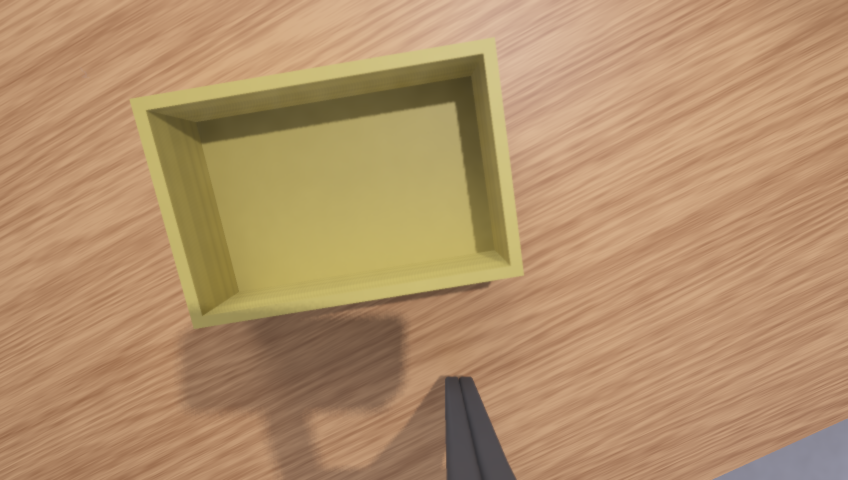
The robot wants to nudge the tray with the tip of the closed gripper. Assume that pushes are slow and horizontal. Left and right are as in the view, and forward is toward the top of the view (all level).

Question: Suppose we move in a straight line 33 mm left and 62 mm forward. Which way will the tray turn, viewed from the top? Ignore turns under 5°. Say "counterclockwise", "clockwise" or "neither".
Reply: neither

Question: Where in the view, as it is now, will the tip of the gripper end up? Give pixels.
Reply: (376, 239)

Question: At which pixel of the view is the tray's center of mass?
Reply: (346, 189)

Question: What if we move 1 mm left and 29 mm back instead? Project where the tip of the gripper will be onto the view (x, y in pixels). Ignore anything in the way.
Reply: (456, 447)

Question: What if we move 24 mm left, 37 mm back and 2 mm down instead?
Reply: (401, 461)

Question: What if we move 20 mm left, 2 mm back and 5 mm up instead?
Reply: (410, 396)
